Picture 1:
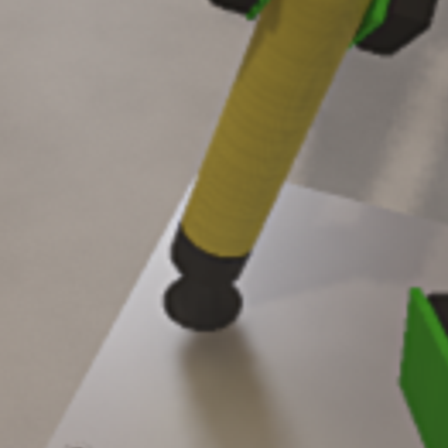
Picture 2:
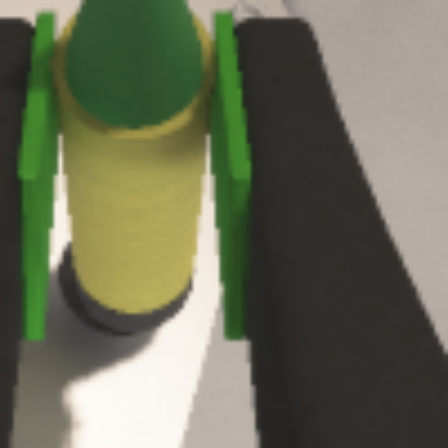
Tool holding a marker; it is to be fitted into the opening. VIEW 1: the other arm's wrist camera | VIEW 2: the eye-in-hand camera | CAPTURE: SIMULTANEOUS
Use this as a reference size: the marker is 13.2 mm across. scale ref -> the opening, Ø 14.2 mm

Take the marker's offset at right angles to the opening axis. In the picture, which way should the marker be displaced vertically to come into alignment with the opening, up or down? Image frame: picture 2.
Up
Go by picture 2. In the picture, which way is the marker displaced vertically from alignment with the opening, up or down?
Down
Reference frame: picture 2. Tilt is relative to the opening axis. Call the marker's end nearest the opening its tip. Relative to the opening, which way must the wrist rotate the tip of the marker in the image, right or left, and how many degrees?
Left, 14 degrees
